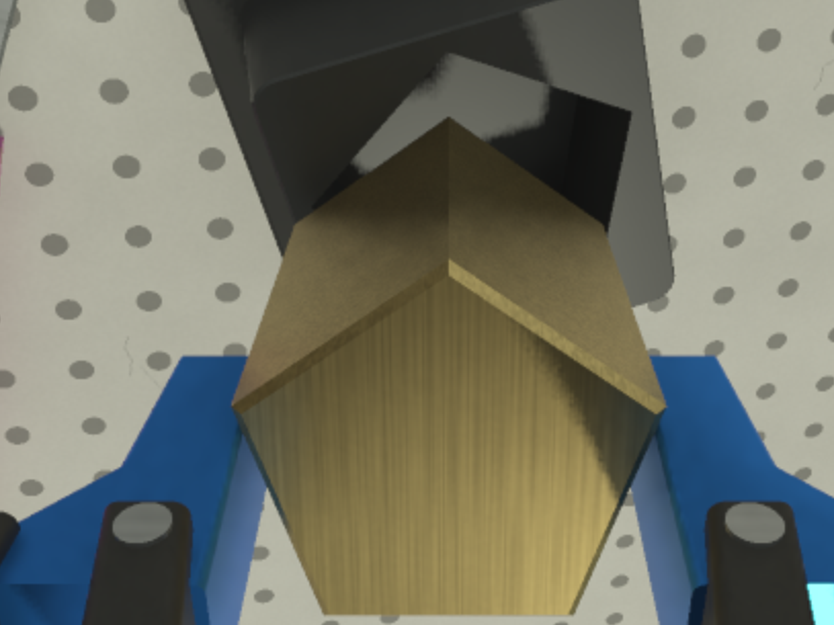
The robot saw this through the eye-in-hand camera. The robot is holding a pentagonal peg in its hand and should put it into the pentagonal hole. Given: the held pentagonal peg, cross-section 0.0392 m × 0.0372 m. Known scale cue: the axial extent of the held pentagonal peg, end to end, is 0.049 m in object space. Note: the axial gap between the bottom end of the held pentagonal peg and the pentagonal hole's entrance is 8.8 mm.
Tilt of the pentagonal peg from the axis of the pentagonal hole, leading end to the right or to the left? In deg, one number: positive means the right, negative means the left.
6

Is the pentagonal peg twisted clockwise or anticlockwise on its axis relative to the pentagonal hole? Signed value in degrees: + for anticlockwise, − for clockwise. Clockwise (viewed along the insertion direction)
-14

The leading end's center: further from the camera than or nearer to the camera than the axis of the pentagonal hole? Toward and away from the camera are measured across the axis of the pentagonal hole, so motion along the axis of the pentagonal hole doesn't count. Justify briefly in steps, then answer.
Leading end at (448, 268), pentagonal hole at (483, 202)
Gap along the axis ≈ 8.8 mm
Pushed straight in, it lands at (436, 231)
Its miss has a component of 10.1 px further from the camera
Scale that way ≈ 6.05 px/mm
Offset = 10.1 / 6.05 = 1.7 mm
Final answer: further

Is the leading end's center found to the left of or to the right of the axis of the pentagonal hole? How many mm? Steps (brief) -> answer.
Leading end at (448, 268), pentagonal hole at (483, 202)
Gap along the axis ≈ 8.8 mm
Pushed straight in, it lands at (436, 231)
Its miss has a component of 54.3 px to the left
Scale that way ≈ 7.38 px/mm
Offset = 54.3 / 7.38 = 7.4 mm
Final answer: left, 7.4 mm

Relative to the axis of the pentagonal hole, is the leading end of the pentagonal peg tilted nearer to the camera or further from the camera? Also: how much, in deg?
further, 16°
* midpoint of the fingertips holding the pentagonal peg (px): (448, 414)
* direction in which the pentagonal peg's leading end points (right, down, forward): [0.00, -0.36, 0.93]
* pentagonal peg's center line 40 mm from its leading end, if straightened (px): (525, 491)
